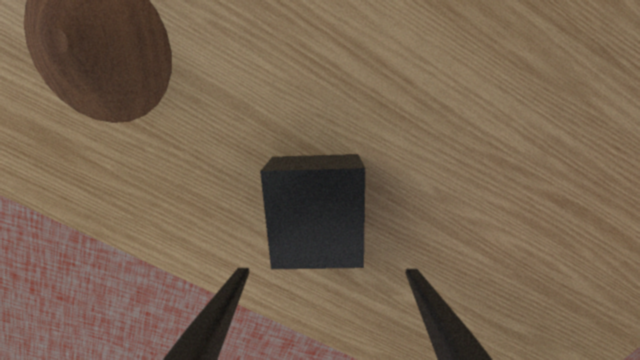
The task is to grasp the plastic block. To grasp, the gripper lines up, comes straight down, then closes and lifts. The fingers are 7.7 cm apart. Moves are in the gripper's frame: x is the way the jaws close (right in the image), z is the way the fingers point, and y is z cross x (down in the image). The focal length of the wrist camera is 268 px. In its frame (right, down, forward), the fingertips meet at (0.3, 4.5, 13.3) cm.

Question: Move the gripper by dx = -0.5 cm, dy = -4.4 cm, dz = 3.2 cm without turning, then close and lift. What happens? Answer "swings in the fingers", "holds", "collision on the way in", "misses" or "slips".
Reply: holds

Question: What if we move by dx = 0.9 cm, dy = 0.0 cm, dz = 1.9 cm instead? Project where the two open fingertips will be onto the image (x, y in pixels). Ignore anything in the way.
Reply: (274, 249) and (411, 249)

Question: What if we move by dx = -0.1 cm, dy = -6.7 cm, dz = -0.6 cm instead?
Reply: (226, 136) and (422, 135)

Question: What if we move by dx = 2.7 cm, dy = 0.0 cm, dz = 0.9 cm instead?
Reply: (305, 259) and (453, 260)

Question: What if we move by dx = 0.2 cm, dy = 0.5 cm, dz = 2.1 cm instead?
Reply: (263, 254) and (397, 255)
